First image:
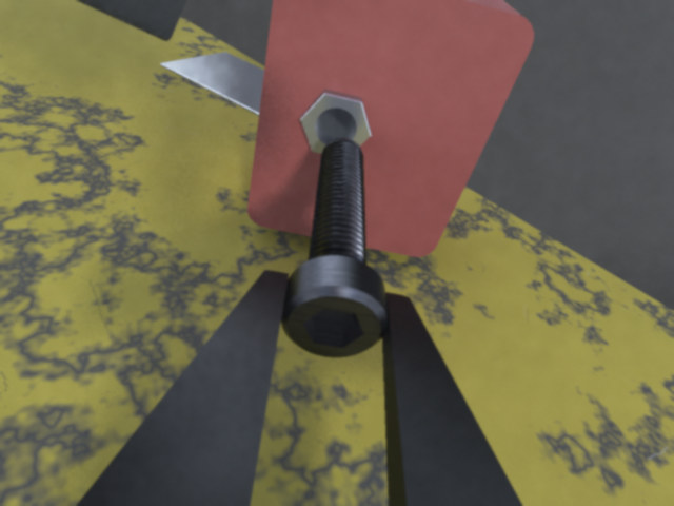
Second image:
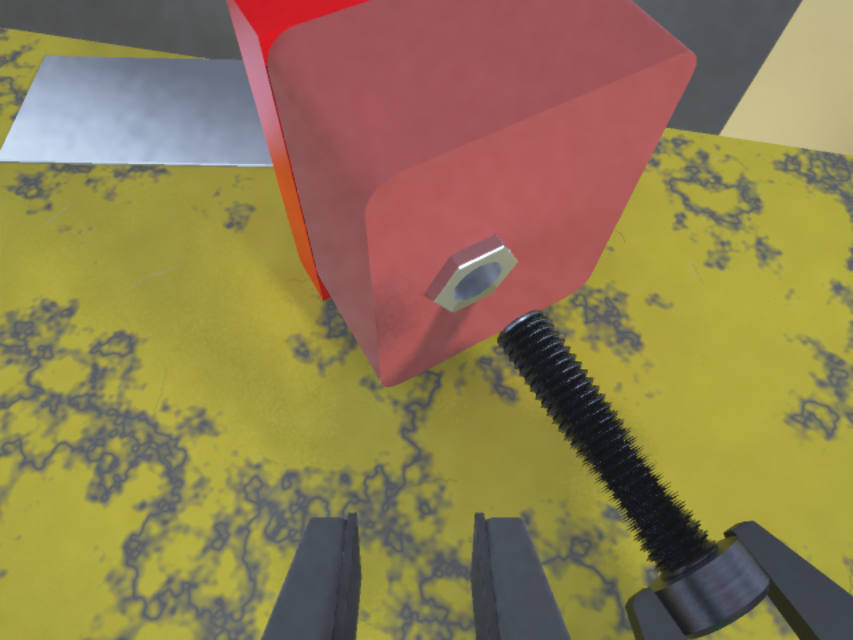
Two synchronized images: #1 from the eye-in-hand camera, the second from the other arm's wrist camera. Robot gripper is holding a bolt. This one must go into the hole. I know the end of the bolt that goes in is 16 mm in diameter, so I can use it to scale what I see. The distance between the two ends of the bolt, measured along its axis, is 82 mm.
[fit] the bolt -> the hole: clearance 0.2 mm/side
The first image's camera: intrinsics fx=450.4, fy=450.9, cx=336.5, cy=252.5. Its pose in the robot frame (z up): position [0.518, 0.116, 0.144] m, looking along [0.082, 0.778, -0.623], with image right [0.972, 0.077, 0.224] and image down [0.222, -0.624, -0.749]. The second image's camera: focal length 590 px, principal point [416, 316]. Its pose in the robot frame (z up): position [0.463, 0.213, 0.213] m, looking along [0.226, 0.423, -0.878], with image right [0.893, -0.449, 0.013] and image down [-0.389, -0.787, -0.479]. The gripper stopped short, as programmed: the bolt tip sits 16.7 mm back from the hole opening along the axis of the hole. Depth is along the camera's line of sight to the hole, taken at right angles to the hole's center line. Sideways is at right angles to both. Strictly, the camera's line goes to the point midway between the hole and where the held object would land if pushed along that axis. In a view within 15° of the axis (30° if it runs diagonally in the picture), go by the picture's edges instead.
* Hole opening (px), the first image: [335, 128]
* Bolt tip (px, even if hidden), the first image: [342, 156]
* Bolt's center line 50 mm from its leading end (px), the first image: [338, 241]
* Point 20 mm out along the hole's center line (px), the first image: [334, 151]
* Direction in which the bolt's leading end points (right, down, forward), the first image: [0.03, -0.64, 0.76]
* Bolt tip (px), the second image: [519, 326]
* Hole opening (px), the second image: [477, 281]
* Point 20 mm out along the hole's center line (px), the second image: [517, 336]
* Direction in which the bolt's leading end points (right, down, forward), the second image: [-0.49, -0.77, 0.40]
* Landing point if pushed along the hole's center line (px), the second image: [486, 282]
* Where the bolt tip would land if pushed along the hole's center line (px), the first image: [343, 136]
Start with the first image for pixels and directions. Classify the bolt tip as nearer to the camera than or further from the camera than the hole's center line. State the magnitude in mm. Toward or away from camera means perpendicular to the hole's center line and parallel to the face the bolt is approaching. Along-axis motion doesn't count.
Further, 3.5 mm
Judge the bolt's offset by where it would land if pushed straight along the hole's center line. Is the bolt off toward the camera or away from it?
away
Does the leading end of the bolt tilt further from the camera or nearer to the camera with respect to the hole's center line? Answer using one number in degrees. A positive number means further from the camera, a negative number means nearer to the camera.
-1
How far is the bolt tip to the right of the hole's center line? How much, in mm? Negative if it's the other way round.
3.0
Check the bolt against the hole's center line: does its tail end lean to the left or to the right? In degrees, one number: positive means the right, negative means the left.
0
